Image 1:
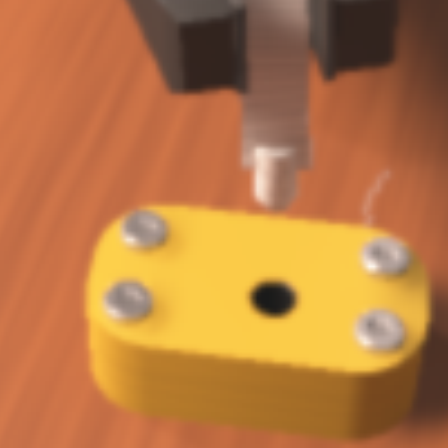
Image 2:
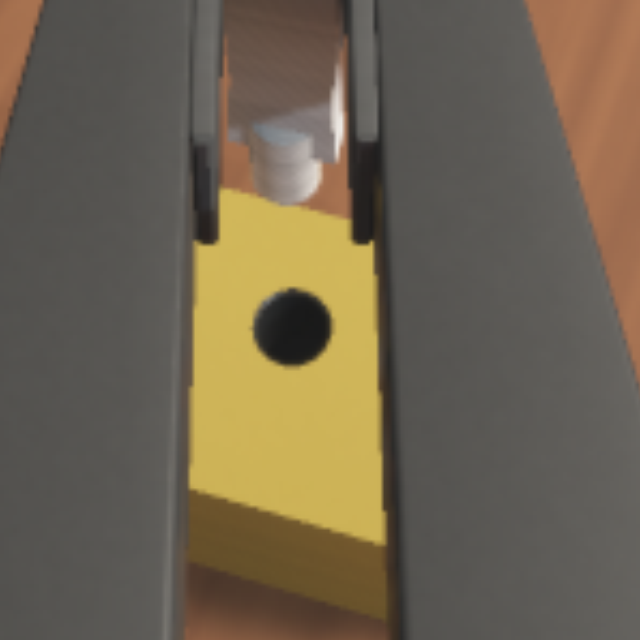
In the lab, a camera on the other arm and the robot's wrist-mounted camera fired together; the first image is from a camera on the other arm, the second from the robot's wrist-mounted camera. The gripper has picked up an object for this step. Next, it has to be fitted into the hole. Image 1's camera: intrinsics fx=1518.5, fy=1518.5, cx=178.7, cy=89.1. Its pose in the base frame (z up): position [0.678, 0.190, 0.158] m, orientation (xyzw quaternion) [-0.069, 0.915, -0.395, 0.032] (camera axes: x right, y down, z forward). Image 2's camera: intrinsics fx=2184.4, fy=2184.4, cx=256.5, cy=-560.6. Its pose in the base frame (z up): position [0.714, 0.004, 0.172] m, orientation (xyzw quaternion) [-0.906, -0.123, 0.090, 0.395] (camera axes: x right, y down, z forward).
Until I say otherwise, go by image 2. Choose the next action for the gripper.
Tilt the object's top 3.1° left, pivoting on its tip. Shift the object 1 mm left and 1 mm closer to the camera. Then push it straight in.

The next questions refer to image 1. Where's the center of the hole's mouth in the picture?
(273,298)

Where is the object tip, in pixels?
(277,202)

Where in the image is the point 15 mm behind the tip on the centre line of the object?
(275,106)

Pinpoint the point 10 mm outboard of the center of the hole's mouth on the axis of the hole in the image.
(277,243)

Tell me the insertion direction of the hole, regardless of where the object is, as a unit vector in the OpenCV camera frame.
[0.00, 0.73, 0.69]

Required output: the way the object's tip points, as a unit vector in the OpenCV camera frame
[0.06, 0.72, 0.69]

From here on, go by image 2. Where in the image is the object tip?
(285,187)

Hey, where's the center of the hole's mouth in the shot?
(292,327)

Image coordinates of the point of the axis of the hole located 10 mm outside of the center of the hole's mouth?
(284,261)

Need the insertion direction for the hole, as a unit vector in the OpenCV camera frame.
[0.07, 0.74, 0.67]

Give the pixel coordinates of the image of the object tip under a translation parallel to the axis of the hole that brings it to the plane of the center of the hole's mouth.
(299,312)

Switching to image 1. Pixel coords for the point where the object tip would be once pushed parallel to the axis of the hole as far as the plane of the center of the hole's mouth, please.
(271,306)

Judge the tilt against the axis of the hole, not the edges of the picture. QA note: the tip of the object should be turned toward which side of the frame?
Left

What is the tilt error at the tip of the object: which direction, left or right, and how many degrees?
Right, 3.1°
